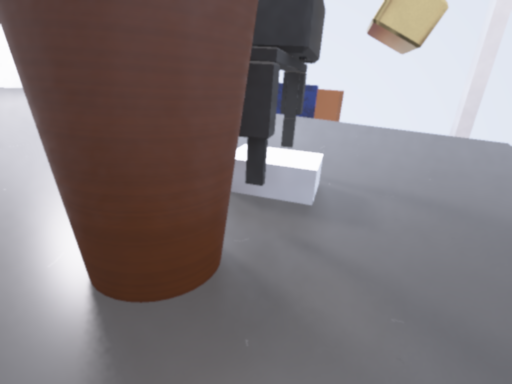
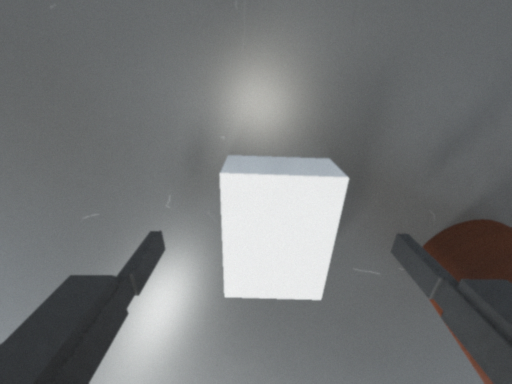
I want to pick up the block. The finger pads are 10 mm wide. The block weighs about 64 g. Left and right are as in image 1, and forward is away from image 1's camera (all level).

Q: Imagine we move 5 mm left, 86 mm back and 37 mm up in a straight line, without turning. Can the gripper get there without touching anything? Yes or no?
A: No
